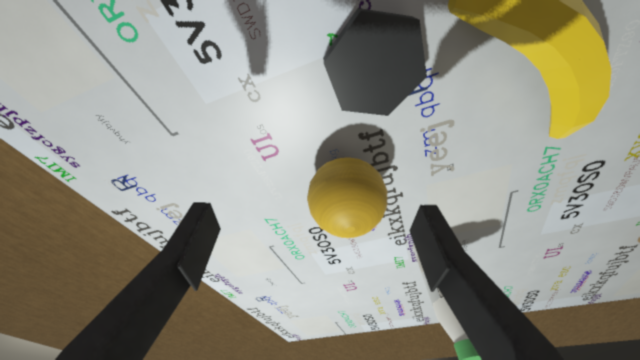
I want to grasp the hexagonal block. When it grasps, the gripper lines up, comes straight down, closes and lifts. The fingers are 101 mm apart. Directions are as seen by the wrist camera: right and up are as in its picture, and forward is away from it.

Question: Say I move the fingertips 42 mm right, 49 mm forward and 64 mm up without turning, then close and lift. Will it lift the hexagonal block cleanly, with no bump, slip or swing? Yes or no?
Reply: No

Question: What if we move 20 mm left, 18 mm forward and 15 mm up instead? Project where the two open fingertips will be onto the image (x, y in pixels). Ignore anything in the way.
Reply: [195, 185] and [367, 187]

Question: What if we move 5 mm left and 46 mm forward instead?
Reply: [238, 206] and [381, 207]

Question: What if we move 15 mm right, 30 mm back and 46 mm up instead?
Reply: [221, 106] and [482, 110]

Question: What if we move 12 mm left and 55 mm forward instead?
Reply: [231, 204] and [368, 206]

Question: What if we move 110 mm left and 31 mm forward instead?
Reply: [63, 208] and [223, 210]

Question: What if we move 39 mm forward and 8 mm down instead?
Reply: [241, 219] and [391, 220]

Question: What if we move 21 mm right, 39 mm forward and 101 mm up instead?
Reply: [272, 57] and [421, 60]

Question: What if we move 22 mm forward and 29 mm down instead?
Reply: [232, 258] and [399, 260]
